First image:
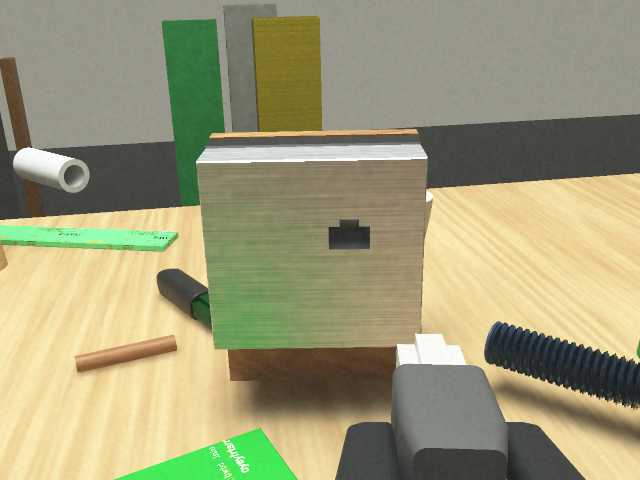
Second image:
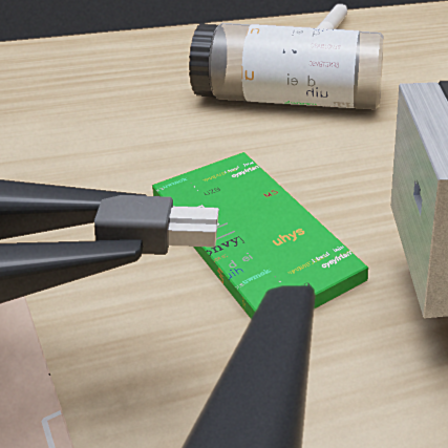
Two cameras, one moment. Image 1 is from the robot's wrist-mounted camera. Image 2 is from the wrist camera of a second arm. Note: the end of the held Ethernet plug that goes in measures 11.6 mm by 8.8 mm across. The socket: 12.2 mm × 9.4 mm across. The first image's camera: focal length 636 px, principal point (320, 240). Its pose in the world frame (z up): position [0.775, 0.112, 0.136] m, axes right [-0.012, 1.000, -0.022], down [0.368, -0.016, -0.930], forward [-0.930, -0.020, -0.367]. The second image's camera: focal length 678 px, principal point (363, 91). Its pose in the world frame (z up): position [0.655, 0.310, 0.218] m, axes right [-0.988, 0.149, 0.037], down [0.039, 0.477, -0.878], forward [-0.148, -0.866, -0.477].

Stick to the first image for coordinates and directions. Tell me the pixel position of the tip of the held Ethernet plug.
(427, 360)
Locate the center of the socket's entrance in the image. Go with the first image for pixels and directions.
(349, 238)
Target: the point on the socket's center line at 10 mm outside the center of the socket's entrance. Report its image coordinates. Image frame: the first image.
(350, 251)
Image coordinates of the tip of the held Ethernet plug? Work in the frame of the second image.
(217, 227)
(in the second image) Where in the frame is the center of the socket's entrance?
(417, 197)
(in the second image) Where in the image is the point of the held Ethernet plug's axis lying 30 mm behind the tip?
(122, 224)
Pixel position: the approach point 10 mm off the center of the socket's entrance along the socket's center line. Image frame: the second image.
(390, 199)
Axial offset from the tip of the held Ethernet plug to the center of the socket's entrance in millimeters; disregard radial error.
70.8 mm
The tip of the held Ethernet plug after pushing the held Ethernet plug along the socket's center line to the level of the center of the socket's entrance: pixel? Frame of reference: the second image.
(426, 213)
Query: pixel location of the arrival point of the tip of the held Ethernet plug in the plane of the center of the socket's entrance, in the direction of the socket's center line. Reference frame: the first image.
(392, 228)
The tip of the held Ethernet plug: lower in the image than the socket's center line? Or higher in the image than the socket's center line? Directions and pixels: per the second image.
lower
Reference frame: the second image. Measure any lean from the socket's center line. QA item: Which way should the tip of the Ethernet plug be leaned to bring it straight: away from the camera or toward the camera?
The tip should be leaned 2° toward the camera.
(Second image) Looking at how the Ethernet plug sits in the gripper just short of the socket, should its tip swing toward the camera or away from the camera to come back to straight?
Its tip should swing 2° toward the camera.
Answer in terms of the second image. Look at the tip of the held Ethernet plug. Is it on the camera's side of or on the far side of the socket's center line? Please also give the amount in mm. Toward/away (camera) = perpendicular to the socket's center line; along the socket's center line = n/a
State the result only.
camera's side, 11.5 mm
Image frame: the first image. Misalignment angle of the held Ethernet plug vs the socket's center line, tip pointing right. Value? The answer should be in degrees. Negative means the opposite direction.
1
